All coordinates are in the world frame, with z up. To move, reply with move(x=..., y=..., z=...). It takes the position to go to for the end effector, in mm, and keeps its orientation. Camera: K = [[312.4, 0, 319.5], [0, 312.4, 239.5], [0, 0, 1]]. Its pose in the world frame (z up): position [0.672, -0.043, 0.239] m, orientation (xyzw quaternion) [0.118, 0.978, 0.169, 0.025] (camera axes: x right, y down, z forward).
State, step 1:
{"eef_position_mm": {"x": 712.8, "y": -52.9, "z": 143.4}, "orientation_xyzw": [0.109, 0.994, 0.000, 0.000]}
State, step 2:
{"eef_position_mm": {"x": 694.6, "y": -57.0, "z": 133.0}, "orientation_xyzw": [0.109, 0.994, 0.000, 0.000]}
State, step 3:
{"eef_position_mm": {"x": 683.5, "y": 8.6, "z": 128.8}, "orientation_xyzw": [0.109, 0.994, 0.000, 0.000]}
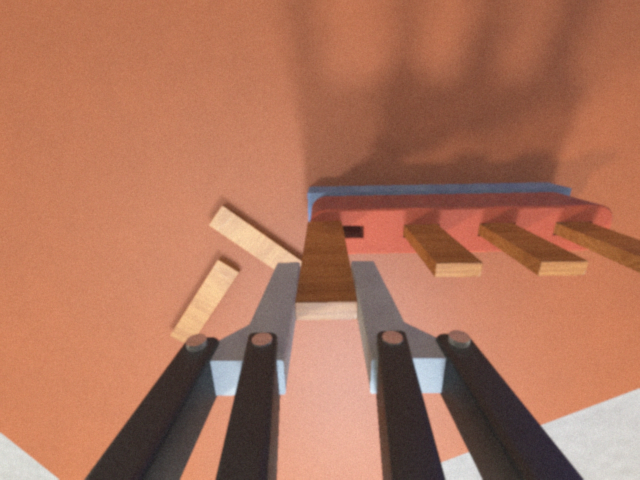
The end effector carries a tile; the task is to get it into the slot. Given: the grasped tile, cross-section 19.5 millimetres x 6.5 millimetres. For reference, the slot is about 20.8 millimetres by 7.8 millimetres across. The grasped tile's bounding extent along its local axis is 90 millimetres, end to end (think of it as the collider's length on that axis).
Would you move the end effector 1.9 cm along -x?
move(x=664.5, y=8.6, z=128.8)
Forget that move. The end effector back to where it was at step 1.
move(x=712.8, y=-52.9, z=143.4)
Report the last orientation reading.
[0.109, 0.994, 0.000, 0.000]
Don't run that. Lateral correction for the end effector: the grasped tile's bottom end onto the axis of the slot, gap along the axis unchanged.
move(x=672.0, y=14.9, z=128.8)
